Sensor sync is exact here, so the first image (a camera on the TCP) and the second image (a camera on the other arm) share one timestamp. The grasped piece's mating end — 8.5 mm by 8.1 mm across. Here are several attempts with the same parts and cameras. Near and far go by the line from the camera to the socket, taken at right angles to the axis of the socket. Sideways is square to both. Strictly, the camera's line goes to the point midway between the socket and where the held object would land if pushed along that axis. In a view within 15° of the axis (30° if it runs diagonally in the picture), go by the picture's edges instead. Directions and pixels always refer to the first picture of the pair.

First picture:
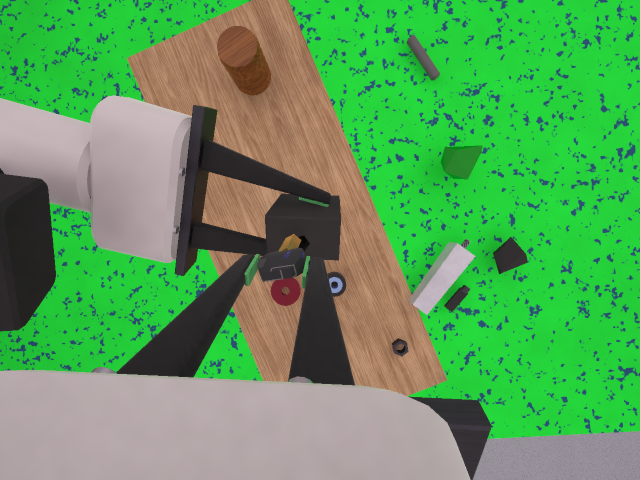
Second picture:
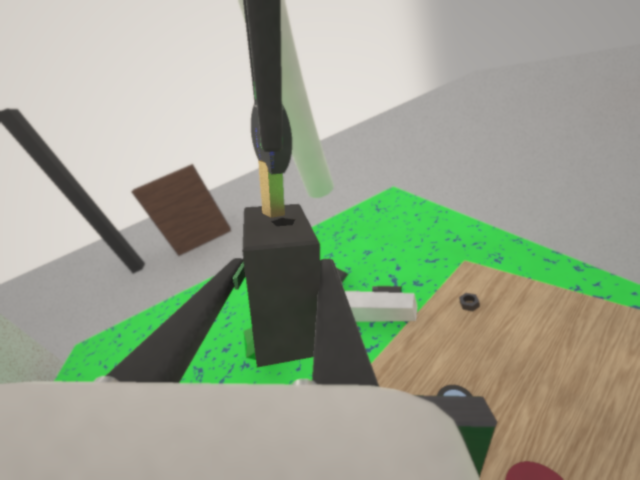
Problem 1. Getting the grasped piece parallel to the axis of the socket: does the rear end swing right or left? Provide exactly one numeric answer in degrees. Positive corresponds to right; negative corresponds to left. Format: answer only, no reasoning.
3.0
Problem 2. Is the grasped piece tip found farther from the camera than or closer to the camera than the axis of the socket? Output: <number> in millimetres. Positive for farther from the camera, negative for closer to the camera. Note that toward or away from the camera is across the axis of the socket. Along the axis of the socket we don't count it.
-2
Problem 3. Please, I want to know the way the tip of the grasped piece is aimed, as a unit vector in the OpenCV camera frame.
[0.09, -0.37, 0.92]
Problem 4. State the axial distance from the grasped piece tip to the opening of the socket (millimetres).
5 mm

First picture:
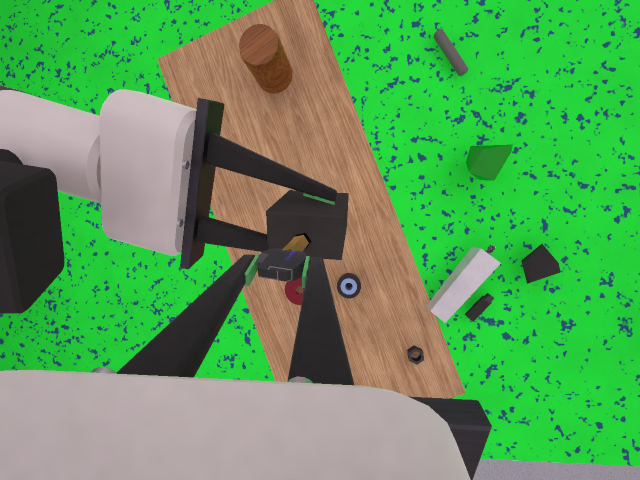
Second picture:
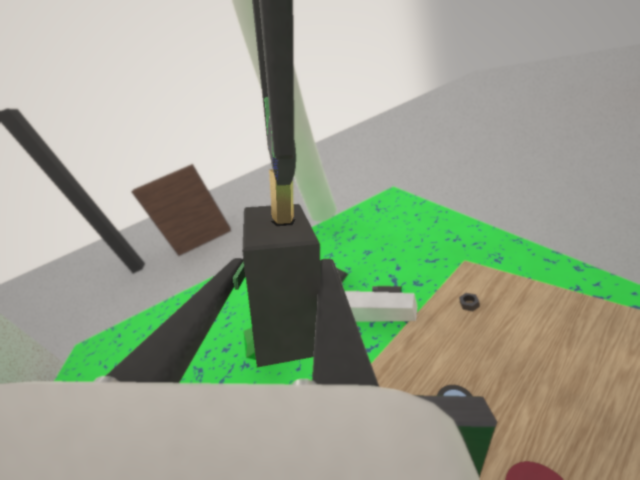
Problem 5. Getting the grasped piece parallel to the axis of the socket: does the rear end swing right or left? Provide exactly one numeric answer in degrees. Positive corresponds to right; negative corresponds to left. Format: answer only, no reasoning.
6.3
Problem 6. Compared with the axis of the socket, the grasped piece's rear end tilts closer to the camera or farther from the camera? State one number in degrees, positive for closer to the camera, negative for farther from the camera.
-3.2
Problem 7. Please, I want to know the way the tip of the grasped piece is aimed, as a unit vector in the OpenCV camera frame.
[0.25, -0.36, 0.90]
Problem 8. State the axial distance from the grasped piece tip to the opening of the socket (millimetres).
1 mm

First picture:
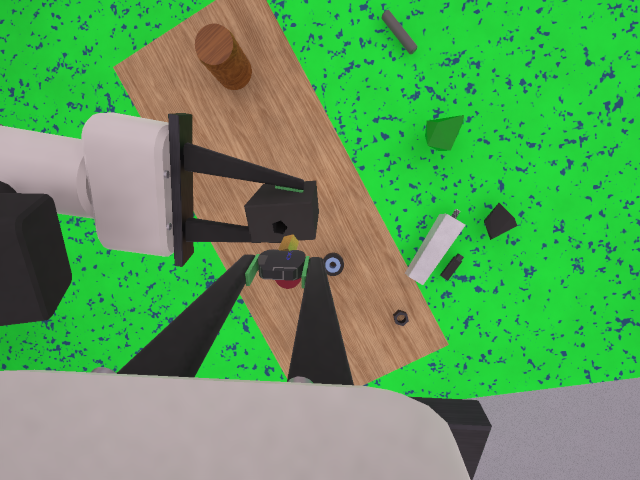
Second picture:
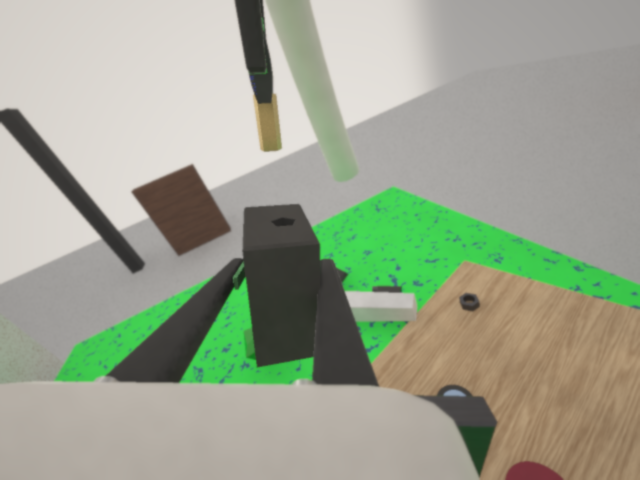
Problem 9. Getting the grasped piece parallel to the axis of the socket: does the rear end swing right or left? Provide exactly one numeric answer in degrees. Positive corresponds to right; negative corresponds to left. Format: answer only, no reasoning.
1.6
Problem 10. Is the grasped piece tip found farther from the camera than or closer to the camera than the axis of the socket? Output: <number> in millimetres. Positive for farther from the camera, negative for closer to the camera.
-7
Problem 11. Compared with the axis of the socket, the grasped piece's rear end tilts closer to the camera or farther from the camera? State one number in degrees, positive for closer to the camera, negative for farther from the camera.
3.1
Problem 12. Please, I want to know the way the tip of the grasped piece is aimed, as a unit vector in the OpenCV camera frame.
[0.03, -0.37, 0.93]
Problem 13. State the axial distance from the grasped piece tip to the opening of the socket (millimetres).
26 mm
